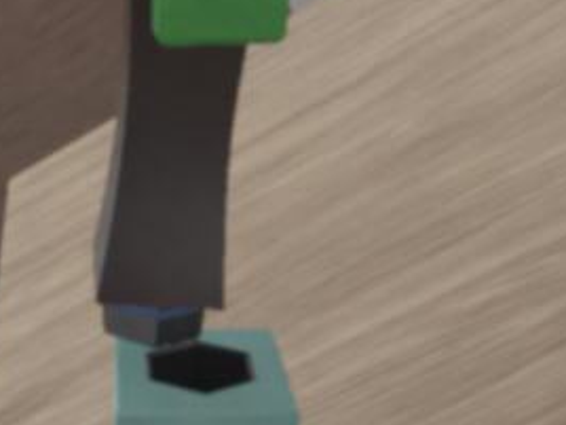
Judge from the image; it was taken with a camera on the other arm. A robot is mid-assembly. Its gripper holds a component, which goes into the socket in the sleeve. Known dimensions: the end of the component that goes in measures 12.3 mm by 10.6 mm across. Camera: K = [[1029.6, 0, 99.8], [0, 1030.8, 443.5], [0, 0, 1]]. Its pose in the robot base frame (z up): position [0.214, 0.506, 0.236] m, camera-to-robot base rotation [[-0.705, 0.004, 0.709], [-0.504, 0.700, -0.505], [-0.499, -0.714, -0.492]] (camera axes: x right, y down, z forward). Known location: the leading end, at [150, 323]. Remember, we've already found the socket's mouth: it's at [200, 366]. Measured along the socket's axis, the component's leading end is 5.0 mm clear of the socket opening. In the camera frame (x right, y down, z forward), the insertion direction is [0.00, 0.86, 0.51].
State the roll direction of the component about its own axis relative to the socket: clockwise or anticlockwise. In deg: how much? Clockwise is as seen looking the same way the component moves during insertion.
2° anticlockwise
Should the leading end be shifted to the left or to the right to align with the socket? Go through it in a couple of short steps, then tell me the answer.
Leading end at [150, 323], socket at [200, 366]
Gap along the axis ≈ 5.0 mm
Pushed straight in, it lands at [149, 364]
Its miss has a component of 51.3 px to the left
Scale that way ≈ 8.95 px/mm
Offset = 51.3 / 8.95 = 5.7 mm
So: right
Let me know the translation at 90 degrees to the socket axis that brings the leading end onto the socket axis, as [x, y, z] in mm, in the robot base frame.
[-4.3, -2.6, -2.8]
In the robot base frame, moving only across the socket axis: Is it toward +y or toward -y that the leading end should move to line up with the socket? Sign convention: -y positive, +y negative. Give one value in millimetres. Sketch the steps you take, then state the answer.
Move to the right ≈ 5.7 mm, along [-0.75, -0.44, -0.49]
Move further from the camera ≈ 0.1 mm, along [0.55, -0.83, -0.09]
y: 5.7 × -0.44 + 0.1 × -0.83 = -2.6 mm
So: 2.6
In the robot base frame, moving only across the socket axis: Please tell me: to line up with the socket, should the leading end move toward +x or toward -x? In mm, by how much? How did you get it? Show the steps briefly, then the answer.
Move to the right ≈ 5.7 mm, along [-0.75, -0.44, -0.49]
Move further from the camera ≈ 0.1 mm, along [0.55, -0.83, -0.09]
x: 5.7 × -0.75 + 0.1 × 0.55 = -4.2 mm
So: 4.2 mm -x
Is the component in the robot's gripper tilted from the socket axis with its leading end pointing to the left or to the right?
left
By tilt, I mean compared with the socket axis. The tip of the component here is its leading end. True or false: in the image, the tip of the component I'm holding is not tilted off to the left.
False
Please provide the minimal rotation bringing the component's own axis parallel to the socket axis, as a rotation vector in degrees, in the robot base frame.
[0, 5, 2]
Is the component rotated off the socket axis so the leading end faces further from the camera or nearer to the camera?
further
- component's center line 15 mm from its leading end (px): [164, 191]
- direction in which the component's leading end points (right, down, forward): [-0.07, 0.83, 0.56]
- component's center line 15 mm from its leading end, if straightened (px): [153, 188]
